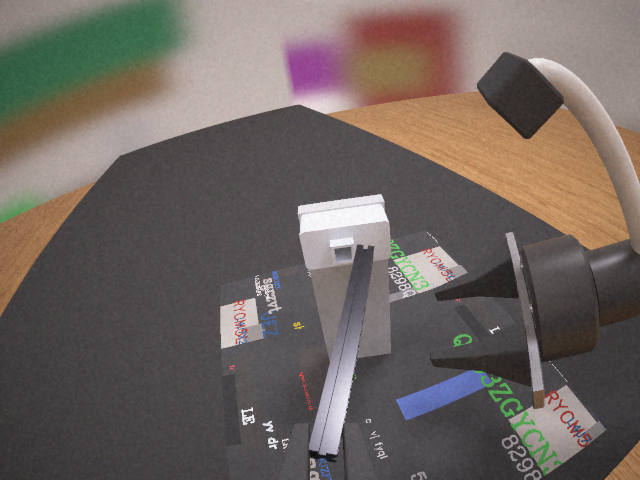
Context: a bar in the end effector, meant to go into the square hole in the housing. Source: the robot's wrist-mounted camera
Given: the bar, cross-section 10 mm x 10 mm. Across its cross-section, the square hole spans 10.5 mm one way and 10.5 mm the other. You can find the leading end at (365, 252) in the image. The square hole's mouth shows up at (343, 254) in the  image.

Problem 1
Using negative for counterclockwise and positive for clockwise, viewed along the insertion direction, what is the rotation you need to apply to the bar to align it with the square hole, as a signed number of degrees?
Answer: -7°
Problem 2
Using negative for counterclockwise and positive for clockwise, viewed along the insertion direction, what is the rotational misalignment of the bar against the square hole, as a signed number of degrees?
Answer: +7°
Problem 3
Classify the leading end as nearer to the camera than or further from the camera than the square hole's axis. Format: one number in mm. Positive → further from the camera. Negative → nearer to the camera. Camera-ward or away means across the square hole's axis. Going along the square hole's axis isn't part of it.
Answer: -5
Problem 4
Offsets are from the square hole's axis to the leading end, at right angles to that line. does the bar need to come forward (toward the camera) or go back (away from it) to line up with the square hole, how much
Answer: back, 5 mm
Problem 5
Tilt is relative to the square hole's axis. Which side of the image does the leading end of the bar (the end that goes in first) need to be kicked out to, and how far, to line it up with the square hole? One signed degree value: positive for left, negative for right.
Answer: 14°
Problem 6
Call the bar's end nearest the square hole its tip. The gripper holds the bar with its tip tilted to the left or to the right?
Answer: The tip is tilted to the right.
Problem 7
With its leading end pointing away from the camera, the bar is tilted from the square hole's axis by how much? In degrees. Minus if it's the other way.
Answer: -2
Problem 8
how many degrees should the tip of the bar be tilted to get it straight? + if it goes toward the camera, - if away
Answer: -2°
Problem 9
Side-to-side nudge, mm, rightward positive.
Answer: -13 mm
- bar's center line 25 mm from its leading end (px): (360, 280)
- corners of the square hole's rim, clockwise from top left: (333, 248), (350, 246), (352, 260), (336, 262)
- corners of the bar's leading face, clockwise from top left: (357, 244), (374, 246), (373, 259), (356, 257)
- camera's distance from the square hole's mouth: 21.2 cm
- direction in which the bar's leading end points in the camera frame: [0.21, -0.58, 0.78]
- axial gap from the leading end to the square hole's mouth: 9 mm
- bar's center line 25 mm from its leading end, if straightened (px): (371, 278)
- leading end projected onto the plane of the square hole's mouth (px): (363, 243)
